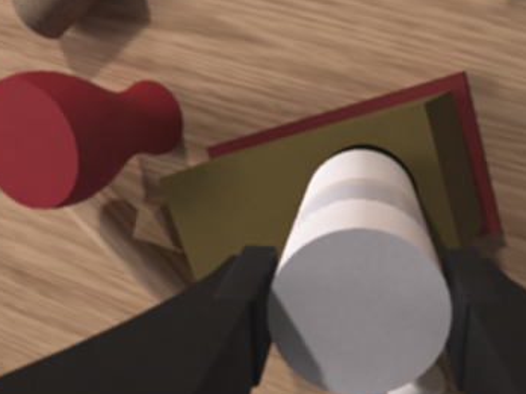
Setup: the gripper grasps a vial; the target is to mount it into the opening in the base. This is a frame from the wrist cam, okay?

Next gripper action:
Tilt the vial's tail end 18° left, pivoting on its tip. Then slide it straight in.
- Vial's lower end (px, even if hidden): (360, 203)
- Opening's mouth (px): (365, 198)
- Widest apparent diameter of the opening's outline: 109 px
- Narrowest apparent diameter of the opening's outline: 100 px
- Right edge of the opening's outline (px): (418, 203)
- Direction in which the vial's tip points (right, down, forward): [0.03, -0.34, 0.94]
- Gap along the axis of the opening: 5.1 mm
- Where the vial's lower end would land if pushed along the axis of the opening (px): (366, 199)
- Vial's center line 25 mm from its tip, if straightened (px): (325, 231)
